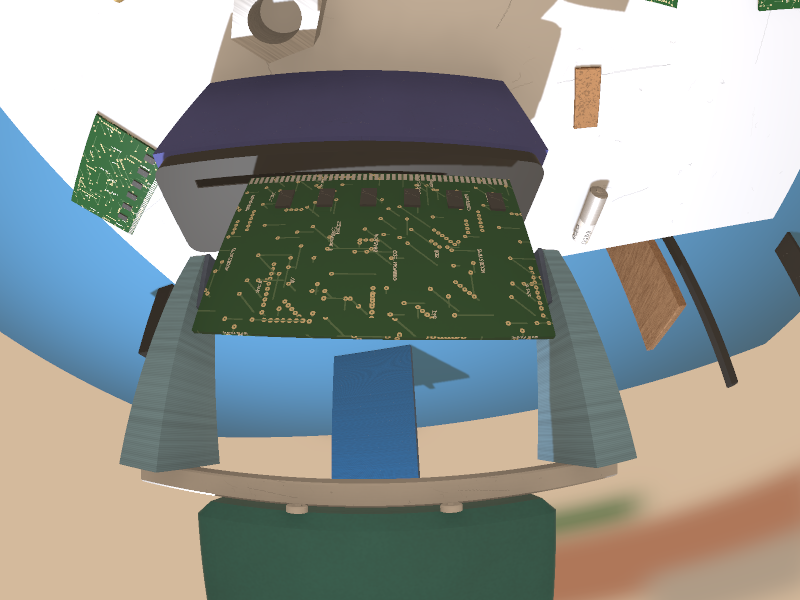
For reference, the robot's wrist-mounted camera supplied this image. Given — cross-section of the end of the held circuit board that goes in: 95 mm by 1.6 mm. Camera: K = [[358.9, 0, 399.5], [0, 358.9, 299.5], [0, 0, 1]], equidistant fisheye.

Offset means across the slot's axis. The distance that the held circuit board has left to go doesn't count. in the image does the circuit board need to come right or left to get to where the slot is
left
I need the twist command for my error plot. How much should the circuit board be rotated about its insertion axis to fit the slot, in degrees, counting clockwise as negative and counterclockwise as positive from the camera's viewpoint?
-2°
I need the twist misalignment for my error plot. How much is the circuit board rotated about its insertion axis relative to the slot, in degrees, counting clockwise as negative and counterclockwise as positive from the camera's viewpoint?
2°
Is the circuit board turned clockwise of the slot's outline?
No.
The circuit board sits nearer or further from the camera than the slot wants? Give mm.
Nearer, 5.8 mm.
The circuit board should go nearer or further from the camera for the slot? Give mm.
Further, 5.8 mm.
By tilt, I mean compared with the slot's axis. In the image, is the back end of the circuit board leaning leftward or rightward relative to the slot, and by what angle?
Leftward, 3°
